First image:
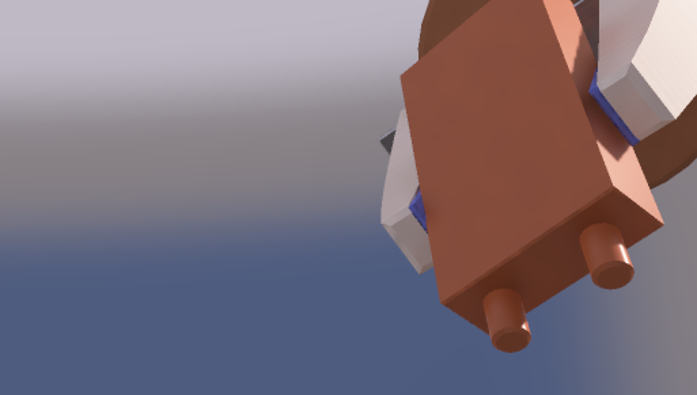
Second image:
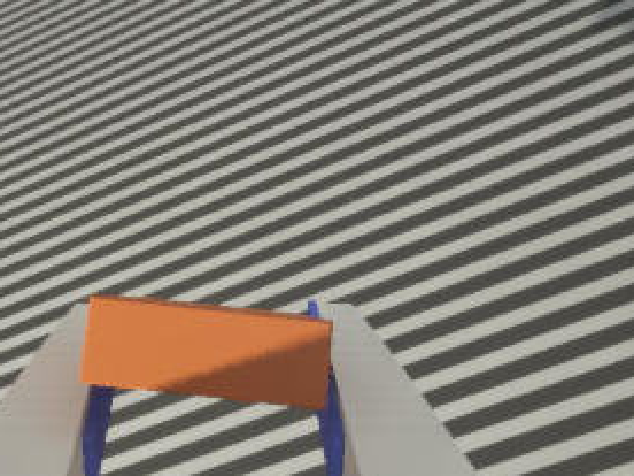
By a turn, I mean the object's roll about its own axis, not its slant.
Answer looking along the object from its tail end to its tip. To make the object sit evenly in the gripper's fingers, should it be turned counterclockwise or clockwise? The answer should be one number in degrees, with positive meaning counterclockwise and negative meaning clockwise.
6

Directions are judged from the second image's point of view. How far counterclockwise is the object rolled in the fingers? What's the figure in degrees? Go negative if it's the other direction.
-6

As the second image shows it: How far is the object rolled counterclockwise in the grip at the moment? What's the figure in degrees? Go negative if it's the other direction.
-6

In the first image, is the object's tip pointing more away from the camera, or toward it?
Toward
